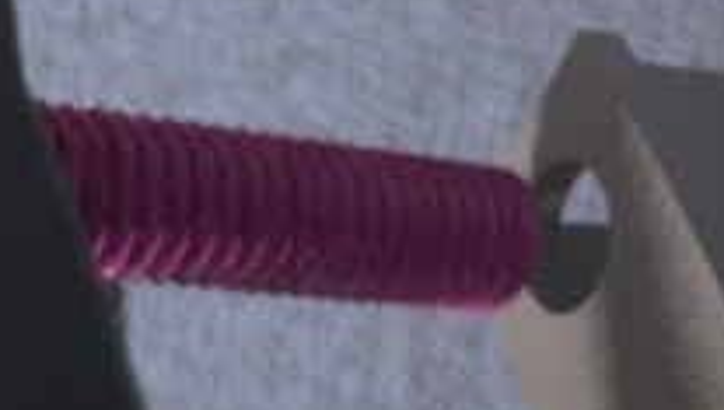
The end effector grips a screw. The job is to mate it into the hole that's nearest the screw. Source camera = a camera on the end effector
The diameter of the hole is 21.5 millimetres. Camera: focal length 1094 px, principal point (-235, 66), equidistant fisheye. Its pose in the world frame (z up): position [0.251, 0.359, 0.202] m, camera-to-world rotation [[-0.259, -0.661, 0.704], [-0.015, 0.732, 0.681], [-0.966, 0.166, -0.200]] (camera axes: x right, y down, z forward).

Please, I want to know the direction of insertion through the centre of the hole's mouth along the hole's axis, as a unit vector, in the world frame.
[-0.34, 0.00, -0.94]
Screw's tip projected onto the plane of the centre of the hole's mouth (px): (559, 241)
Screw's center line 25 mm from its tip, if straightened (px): (343, 236)
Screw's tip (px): (497, 240)
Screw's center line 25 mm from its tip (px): (352, 224)

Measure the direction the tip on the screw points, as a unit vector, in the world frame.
[-0.33, 0.11, -0.94]
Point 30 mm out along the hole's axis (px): (388, 233)

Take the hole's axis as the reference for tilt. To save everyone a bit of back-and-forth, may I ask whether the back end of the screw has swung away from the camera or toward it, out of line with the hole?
Toward

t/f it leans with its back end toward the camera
true
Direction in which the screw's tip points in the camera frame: [0.99, 0.14, 0.02]
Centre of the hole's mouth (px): (562, 237)
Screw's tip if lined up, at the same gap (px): (500, 236)

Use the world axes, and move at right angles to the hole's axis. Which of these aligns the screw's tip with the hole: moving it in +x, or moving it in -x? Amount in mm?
0.0 mm
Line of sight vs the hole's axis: 51.0°
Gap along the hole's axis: 11.4 mm

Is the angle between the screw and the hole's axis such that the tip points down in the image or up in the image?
Down
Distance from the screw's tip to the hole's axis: 0.9 mm
